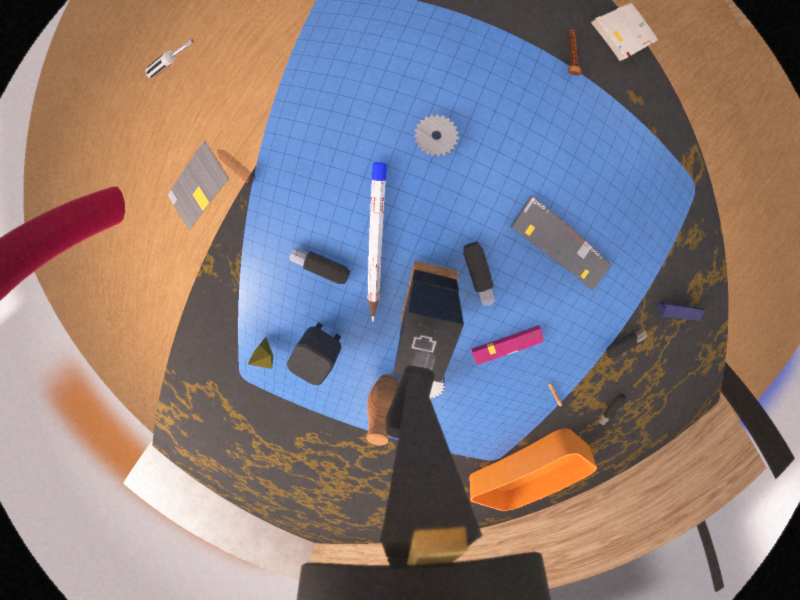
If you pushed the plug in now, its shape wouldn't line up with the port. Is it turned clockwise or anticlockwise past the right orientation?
It's turned anticlockwise past it.
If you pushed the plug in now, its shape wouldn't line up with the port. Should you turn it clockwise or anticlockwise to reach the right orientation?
Turn it clockwise.
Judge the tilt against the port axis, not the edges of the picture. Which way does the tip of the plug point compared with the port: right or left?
Right
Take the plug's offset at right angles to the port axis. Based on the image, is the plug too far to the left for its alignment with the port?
No
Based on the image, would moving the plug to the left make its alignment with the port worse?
No
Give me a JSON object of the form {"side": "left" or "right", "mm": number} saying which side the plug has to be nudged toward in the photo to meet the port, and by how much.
{"side": "left", "mm": 1.0}
